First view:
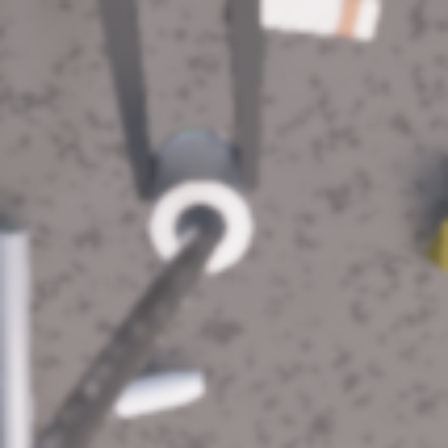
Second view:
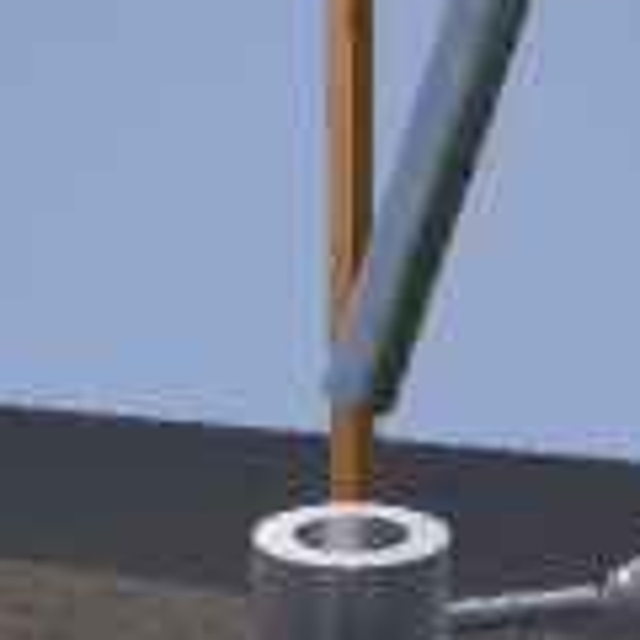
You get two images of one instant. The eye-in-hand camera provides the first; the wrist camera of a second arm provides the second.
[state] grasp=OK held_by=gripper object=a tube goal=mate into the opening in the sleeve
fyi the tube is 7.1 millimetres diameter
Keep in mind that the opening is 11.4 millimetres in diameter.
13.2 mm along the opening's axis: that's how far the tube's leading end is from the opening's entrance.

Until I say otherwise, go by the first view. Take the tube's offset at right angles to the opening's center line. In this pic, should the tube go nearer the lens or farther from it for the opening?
Farther

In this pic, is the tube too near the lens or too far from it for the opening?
Too near

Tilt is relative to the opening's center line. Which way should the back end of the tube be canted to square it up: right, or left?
It should be canted right.

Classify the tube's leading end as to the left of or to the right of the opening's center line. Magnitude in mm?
0.4 mm left
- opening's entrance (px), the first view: (200, 227)
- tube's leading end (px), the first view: (199, 246)
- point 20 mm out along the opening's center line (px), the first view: (203, 266)
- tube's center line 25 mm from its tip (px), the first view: (158, 305)
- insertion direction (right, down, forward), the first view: [0.14, -0.38, 0.91]
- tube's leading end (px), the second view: (356, 402)
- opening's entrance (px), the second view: (351, 533)
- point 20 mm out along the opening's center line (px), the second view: (351, 326)
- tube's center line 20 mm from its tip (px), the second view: (425, 194)
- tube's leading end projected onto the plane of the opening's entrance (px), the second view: (356, 538)
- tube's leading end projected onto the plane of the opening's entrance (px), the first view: (197, 221)

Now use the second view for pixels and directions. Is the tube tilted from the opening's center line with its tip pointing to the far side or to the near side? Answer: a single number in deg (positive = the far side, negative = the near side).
-2.1
